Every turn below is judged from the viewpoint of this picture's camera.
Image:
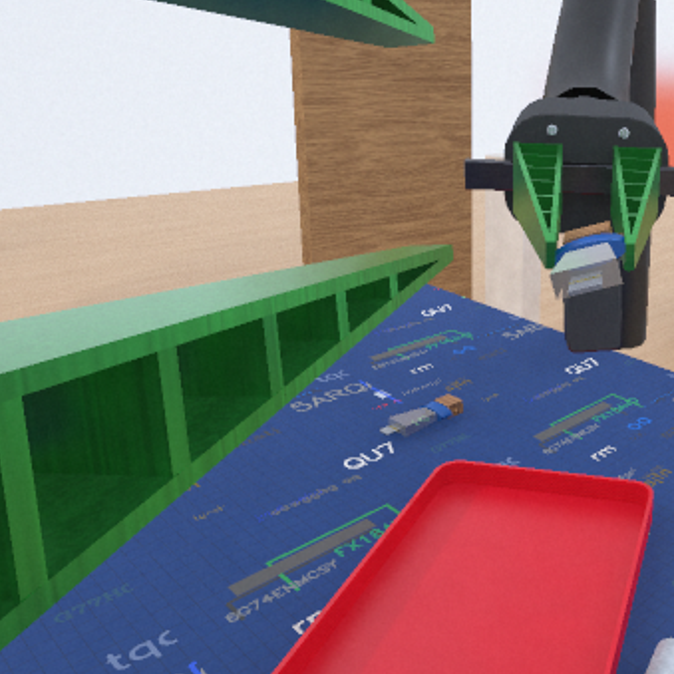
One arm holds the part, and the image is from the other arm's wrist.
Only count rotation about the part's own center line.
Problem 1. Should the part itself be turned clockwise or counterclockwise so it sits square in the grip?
Clockwise
